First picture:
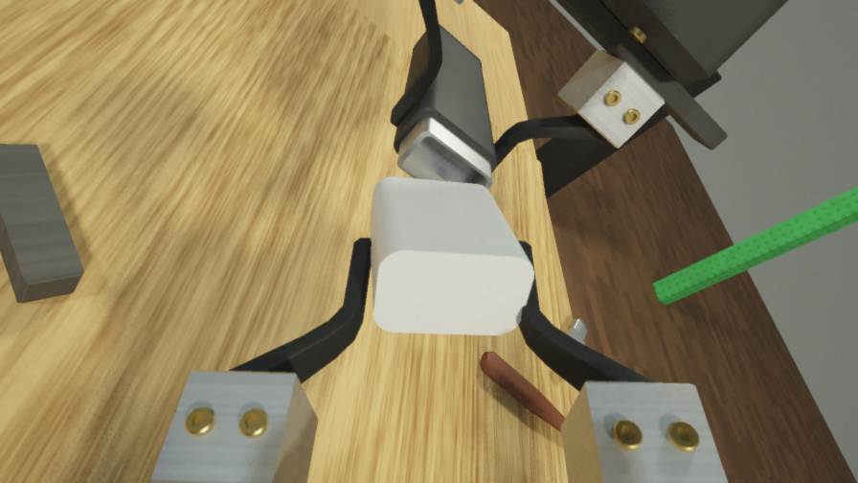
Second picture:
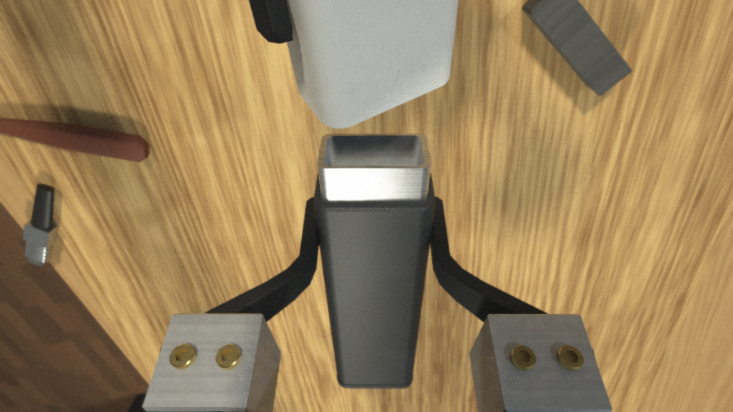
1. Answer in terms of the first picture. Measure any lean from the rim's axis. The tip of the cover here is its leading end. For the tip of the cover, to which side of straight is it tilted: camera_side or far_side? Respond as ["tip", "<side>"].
["tip", "far_side"]
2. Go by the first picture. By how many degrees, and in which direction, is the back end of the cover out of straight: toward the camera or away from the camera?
7°, toward the camera
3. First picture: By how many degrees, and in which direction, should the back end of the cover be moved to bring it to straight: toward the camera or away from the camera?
7°, away from the camera
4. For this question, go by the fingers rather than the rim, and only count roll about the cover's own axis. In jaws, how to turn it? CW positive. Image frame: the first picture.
-8°
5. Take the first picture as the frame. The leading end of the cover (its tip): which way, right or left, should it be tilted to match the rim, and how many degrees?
Right, 9°
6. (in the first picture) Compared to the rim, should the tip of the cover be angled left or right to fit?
Right.
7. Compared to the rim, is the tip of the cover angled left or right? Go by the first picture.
Left.
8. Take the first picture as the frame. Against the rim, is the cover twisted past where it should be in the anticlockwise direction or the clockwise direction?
anticlockwise
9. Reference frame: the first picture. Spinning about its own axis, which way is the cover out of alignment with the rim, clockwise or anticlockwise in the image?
It's out anticlockwise.
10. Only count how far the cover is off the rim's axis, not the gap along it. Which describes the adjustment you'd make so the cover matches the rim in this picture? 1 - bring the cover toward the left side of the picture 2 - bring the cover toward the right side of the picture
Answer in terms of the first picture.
2
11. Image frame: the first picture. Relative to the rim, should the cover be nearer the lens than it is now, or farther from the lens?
Nearer
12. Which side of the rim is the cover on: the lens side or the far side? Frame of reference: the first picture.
the far side
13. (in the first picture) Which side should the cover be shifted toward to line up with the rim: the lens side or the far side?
the lens side
